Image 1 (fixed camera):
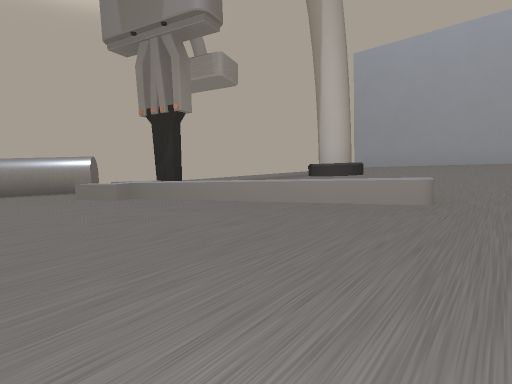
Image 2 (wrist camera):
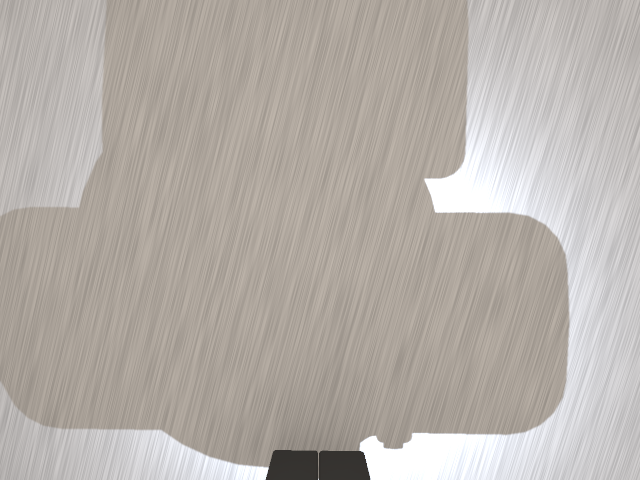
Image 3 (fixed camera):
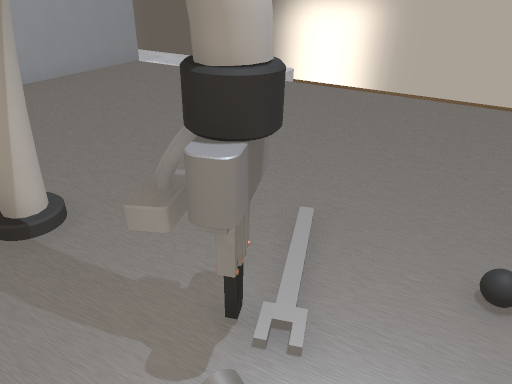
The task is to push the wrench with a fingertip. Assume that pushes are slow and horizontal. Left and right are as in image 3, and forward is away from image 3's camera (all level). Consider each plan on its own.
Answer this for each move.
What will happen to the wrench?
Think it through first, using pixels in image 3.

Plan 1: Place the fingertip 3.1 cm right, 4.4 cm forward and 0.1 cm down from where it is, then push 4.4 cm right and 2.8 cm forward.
Center of mass: (294, 269)
Path: (266, 279) to (305, 263)
Looking along the push, its line passes 0.1 cm left of the center of mass.
That leaves almost no lever to turn it.
Answer: It slides along with almost no turn.

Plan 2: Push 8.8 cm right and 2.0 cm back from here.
Center of mass: (294, 269)
Path: (234, 310) to (331, 329)
Looking along the push, its line passes 7.5 cm right of the center of mass.
Pushing on the right turns it counterclockwise.
Answer: It slides, and turns counterclockwise by about 30° (seen from above).
